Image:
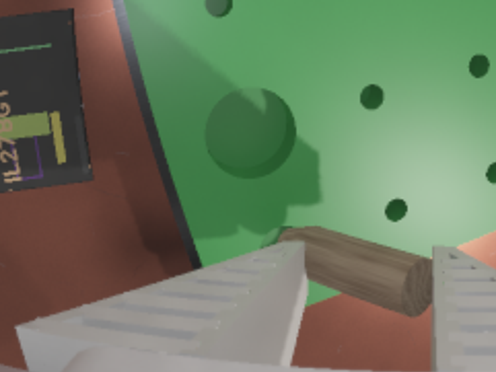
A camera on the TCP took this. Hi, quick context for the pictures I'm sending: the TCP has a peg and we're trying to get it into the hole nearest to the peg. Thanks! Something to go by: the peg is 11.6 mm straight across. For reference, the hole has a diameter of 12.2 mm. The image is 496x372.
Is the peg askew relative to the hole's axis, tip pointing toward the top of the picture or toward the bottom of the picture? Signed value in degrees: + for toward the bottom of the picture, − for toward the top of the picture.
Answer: 1
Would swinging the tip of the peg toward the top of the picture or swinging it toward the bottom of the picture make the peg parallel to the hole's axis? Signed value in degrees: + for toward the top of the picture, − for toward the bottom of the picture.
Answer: 1
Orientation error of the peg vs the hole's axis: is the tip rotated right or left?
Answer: Left
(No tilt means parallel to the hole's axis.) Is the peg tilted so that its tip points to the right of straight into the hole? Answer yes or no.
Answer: no
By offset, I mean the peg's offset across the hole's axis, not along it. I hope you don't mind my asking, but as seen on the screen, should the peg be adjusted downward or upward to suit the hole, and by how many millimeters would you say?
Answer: Downward, 5 mm
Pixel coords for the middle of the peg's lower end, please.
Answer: (289, 244)
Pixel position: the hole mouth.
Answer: (284, 250)
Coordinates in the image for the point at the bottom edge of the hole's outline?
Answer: (286, 273)
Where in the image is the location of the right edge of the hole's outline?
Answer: (309, 246)
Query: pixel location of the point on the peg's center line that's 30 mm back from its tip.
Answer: (396, 280)
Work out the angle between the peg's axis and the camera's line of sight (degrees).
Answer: 45°
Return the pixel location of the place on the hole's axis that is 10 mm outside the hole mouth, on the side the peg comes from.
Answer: (295, 267)
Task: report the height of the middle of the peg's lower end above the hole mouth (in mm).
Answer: 8 mm
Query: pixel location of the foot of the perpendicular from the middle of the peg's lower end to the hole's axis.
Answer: (293, 264)
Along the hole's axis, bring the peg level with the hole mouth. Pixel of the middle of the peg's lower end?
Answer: (280, 230)
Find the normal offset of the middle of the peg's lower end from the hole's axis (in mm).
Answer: 5 mm
